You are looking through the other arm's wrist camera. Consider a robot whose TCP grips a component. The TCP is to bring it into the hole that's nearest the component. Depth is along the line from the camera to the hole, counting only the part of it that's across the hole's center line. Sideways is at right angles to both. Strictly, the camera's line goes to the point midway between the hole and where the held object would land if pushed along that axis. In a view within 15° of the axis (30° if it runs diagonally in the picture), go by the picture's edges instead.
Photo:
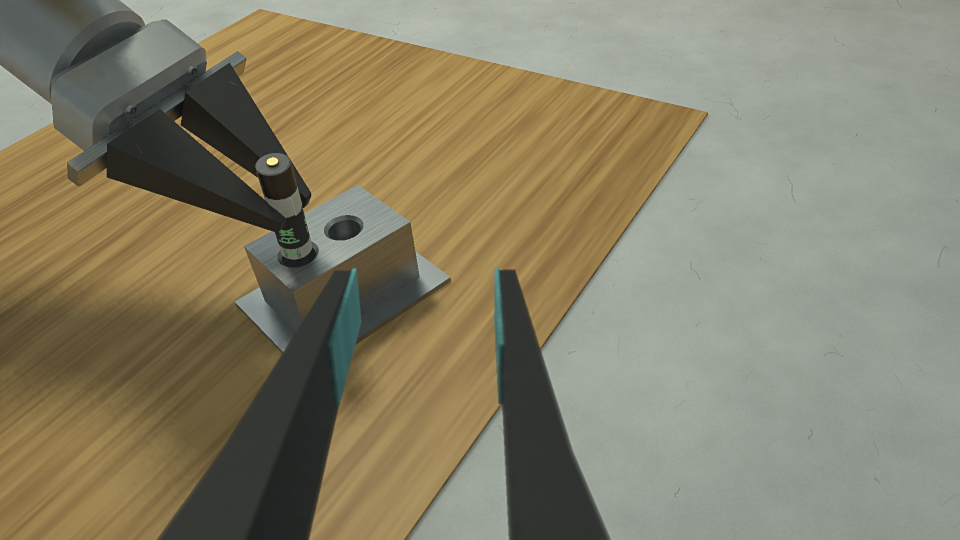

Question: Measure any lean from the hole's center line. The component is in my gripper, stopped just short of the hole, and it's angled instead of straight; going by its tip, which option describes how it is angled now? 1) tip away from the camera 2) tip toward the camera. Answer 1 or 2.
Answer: 1

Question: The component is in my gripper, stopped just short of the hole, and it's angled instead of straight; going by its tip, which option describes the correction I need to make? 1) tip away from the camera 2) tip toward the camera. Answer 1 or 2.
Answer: 2

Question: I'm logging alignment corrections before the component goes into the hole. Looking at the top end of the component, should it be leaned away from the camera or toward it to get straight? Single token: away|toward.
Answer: away
